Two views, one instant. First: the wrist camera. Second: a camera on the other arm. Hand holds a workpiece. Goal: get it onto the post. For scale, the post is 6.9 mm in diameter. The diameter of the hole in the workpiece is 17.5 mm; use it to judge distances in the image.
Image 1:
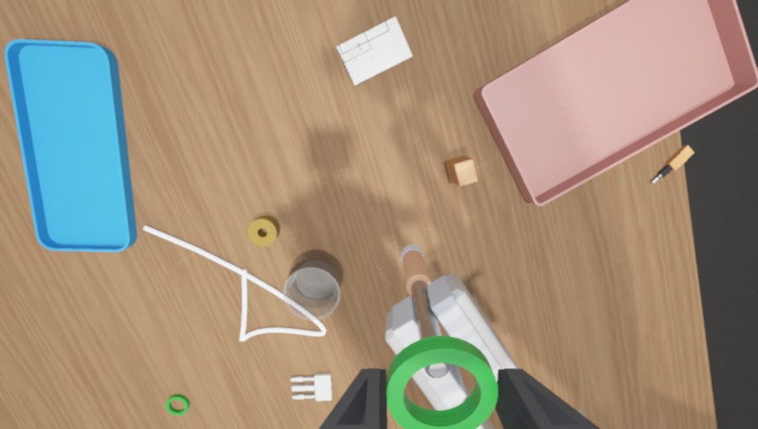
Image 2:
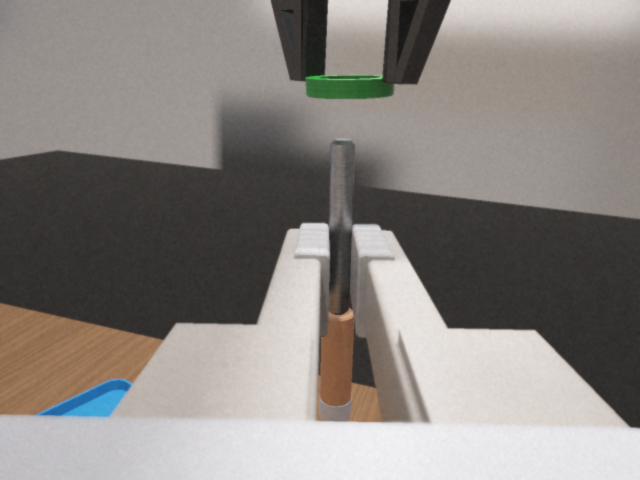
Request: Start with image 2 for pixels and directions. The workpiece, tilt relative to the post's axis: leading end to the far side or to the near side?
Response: far side
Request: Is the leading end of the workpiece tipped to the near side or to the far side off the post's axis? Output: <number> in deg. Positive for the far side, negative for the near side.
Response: 3
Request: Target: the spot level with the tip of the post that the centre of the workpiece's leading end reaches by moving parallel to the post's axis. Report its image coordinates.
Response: (348, 137)
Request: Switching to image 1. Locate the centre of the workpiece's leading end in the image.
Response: (438, 380)
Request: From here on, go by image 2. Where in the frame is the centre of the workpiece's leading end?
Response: (349, 95)
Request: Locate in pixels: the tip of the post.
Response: (343, 139)
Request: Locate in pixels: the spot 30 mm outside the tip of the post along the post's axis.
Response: (346, 24)
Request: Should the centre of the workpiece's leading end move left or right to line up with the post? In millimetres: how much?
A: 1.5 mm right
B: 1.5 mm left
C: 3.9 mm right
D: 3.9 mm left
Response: B
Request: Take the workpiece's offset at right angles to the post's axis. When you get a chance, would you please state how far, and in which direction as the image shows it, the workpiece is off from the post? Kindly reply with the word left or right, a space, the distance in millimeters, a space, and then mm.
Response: right 1.5 mm
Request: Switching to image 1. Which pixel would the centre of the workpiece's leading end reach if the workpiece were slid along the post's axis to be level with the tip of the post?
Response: (432, 351)
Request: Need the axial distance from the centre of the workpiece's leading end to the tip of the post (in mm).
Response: 12.0 mm
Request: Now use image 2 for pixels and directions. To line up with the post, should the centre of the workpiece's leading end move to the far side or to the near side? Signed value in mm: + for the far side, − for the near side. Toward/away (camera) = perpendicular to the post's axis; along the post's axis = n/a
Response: -5.5
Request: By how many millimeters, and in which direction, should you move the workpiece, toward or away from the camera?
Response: 5.5 mm toward the camera
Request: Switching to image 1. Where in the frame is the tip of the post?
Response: (437, 369)
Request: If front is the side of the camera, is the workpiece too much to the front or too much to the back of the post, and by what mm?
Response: Too much to the front, 5.7 mm.
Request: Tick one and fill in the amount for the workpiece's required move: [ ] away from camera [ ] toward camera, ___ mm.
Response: Away from camera, 5.7 mm
